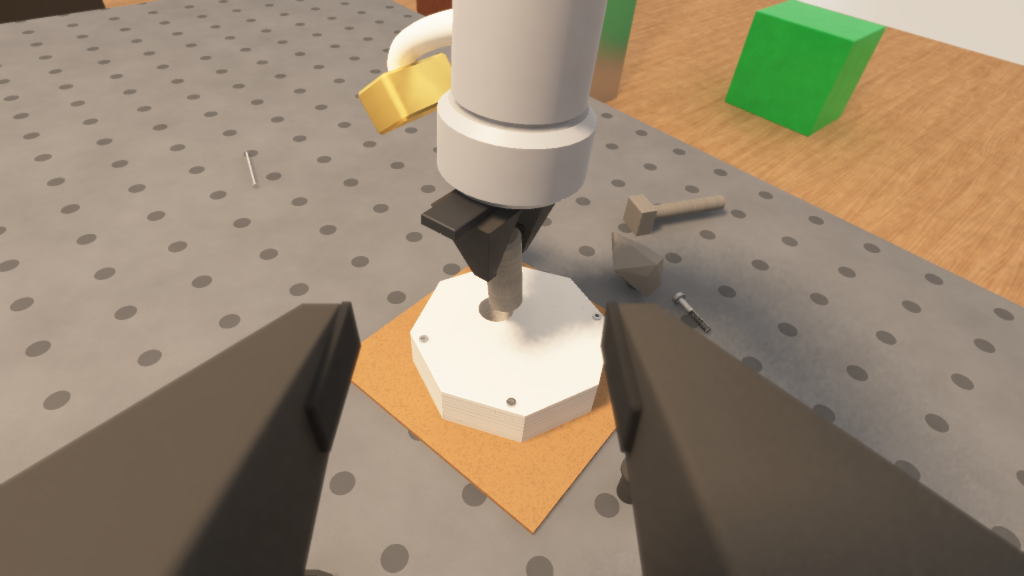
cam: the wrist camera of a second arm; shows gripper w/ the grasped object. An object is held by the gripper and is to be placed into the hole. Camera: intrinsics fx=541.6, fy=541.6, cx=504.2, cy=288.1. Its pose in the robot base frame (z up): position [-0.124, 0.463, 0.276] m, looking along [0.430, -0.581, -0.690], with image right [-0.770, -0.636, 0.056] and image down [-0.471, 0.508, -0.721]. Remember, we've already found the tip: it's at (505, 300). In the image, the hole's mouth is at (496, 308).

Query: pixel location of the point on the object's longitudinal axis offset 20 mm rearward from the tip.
(504, 279)
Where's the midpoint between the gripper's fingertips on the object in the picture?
(501, 262)
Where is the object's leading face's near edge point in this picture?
(505, 311)
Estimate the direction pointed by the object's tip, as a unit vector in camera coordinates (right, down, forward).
[0.04, 0.62, 0.78]
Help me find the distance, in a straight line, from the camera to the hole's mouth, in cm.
34.3 cm
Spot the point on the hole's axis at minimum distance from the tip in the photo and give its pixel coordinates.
(496, 296)
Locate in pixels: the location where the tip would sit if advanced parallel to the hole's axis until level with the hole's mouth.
(504, 313)
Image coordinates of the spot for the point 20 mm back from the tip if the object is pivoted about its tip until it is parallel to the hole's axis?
(507, 276)
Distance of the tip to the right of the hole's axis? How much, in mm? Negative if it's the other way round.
5.7
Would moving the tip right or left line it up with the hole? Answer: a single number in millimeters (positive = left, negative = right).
5.7
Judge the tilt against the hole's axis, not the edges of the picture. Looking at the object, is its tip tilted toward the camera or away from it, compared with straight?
away
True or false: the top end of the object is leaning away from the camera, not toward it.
False
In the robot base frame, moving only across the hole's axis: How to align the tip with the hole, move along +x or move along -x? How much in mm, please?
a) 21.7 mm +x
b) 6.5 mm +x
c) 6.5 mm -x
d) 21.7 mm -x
b
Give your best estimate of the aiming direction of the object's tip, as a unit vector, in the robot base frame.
[0.02, -0.16, -0.99]
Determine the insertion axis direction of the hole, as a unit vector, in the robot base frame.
[0.00, 0.00, -1.00]
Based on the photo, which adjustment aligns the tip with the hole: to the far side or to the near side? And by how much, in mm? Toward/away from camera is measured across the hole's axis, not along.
3.3 mm to the far side
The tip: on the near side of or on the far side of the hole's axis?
Near side
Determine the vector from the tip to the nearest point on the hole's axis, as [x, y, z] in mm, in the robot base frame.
[6.5, 0.8, 0.0]
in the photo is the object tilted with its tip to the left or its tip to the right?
right
